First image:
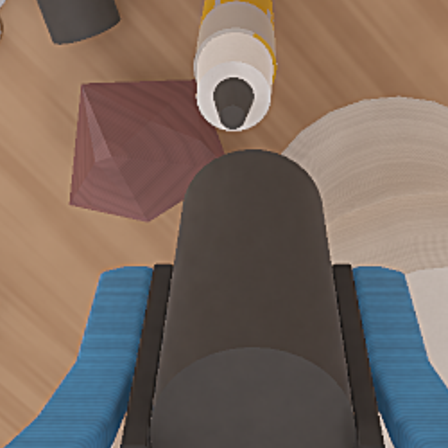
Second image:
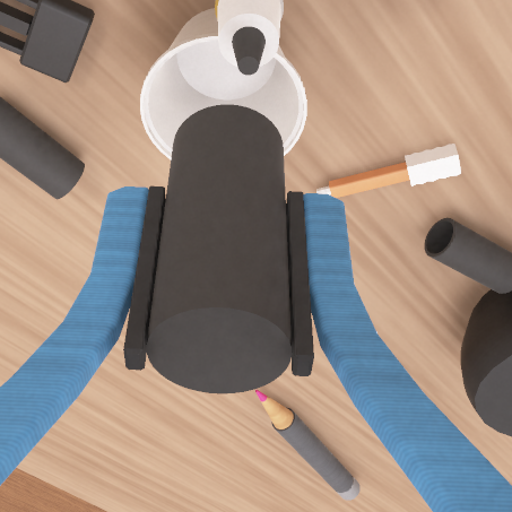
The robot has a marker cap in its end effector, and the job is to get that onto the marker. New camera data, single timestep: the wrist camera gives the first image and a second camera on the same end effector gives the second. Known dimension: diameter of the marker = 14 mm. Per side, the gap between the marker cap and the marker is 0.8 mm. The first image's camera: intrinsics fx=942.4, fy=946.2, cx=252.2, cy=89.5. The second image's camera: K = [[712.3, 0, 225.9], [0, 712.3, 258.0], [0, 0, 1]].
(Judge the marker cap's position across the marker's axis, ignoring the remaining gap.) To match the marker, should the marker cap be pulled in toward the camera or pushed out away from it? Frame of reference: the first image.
Pulled in
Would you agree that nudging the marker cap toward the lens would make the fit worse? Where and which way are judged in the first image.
No
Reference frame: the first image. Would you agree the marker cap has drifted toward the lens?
No
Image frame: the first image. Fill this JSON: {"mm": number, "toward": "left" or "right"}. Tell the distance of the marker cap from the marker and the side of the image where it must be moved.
{"mm": 3.3, "toward": "left"}
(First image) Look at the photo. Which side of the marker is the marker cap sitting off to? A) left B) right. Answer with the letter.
B
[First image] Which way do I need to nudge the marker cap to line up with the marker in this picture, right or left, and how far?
Left, 3.3 mm
